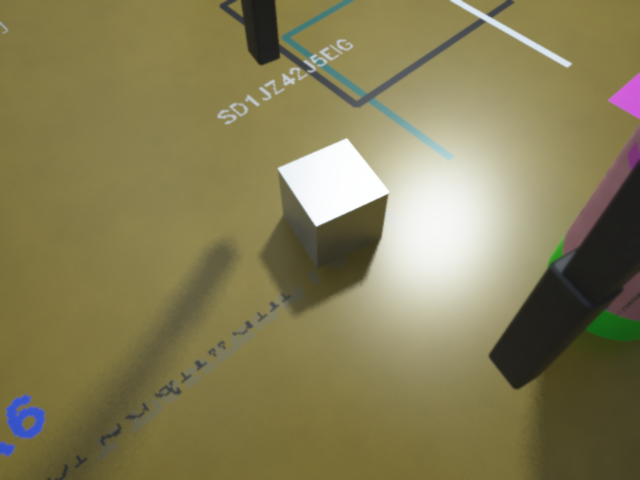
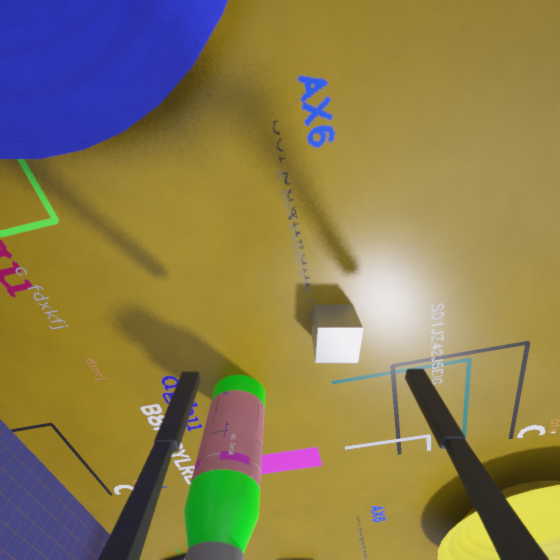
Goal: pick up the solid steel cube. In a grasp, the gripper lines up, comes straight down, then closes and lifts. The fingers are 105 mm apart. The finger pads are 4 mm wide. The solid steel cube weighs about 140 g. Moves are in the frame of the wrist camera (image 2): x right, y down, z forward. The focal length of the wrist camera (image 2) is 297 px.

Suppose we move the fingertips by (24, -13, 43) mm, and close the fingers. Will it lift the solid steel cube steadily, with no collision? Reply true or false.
true

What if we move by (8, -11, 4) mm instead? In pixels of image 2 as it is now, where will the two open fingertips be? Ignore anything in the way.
(216, 351) and (416, 349)

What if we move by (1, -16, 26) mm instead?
(213, 336) and (388, 333)

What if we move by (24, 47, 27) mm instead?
(251, 439) and (426, 437)

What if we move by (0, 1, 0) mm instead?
(200, 378) and (405, 375)

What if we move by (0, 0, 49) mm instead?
(219, 352) and (374, 350)

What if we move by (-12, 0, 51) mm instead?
(202, 351) and (355, 349)

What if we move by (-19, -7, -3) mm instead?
(161, 363) and (369, 360)
